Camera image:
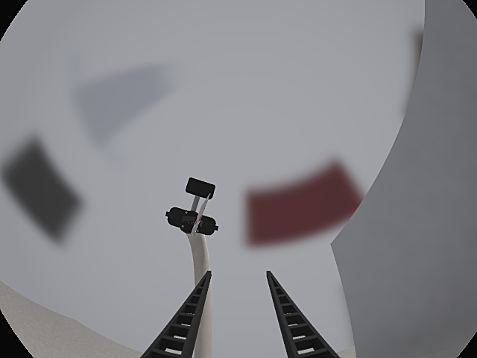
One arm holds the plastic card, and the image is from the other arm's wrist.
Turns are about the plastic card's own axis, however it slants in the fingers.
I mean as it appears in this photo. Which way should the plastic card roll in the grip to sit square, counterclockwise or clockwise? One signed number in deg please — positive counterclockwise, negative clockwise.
7

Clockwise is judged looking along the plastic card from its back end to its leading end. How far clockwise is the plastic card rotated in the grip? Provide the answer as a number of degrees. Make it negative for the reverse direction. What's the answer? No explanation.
-7

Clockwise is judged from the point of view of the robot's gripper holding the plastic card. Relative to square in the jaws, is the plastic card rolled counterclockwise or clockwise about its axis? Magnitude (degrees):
Counterclockwise, 7 deg
